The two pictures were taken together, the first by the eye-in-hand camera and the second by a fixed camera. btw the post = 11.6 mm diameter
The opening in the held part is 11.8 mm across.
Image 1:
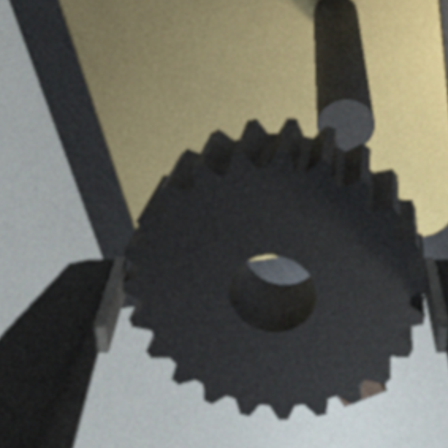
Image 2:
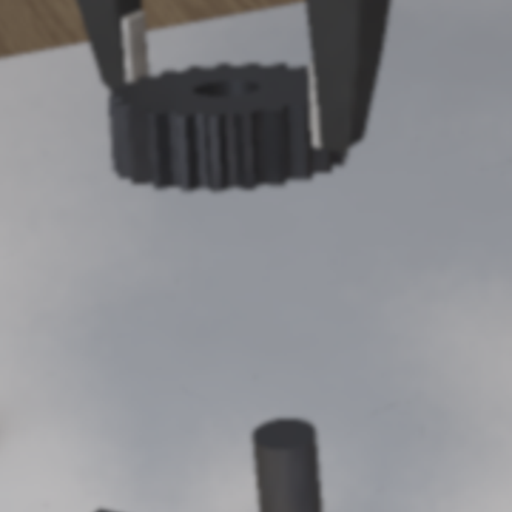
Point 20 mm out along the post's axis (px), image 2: (275, 333)
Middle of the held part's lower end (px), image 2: (230, 161)
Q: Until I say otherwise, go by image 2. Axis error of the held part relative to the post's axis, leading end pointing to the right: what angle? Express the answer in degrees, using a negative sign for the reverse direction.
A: -2
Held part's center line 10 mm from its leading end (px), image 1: (275, 283)
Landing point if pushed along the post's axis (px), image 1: (286, 102)
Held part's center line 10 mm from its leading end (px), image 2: (227, 105)
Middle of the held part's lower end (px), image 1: (282, 249)
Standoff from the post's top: 48.3 mm
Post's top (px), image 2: (284, 433)
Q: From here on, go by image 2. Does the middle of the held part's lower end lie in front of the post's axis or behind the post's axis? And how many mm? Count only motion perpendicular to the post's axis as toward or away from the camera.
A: Behind, 11.7 mm
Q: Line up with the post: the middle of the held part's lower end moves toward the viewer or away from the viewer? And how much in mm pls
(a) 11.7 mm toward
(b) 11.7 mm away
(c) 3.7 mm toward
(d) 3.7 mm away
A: a
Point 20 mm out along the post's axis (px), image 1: (351, 179)
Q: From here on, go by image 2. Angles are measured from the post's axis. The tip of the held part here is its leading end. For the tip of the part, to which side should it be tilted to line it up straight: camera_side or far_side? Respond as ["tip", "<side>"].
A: ["tip", "far_side"]
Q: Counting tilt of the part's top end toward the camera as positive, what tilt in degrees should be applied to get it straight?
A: 10°
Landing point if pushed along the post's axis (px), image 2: (253, 404)
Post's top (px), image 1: (346, 126)
